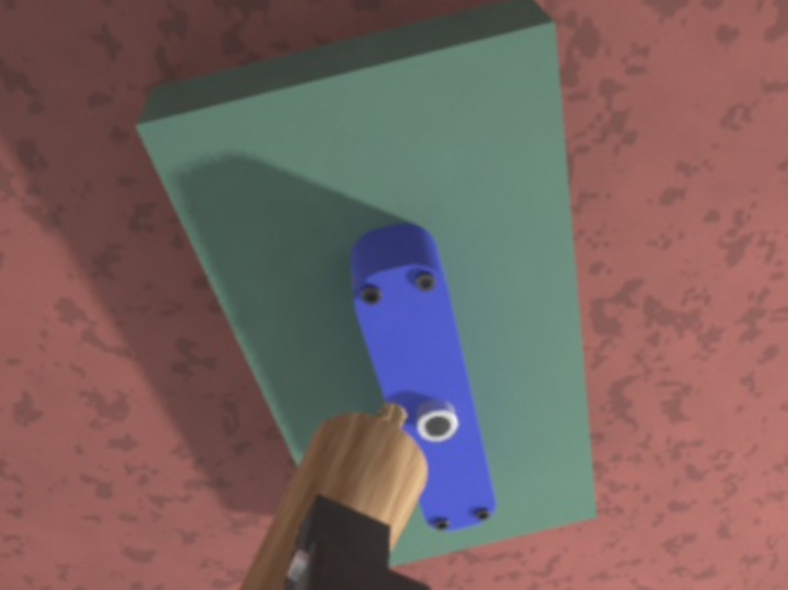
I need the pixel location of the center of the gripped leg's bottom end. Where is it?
(392, 413)

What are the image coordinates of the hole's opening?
(437, 426)

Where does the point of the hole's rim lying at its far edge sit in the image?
(438, 436)

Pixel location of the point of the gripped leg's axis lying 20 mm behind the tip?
(371, 456)

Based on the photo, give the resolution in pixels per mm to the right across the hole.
3.2

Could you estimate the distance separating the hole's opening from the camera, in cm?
23.6 cm

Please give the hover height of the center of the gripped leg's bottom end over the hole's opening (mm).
9.3

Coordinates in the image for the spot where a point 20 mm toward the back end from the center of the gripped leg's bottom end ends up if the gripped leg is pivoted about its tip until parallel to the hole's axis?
(399, 459)

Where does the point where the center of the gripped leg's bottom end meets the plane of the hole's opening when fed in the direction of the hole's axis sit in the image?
(390, 393)

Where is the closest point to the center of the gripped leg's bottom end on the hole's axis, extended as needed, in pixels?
(441, 446)

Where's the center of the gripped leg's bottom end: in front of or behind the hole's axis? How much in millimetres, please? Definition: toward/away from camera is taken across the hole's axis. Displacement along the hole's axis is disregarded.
15.6 mm in front

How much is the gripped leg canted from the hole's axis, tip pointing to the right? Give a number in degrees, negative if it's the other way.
20.8

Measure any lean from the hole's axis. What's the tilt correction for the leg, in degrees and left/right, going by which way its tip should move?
20.8° left

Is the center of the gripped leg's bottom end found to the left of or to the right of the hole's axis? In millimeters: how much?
12.3 mm left

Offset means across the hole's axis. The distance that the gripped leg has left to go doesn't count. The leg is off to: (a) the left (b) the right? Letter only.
a

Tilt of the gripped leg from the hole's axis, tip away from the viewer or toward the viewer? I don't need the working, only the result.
Away
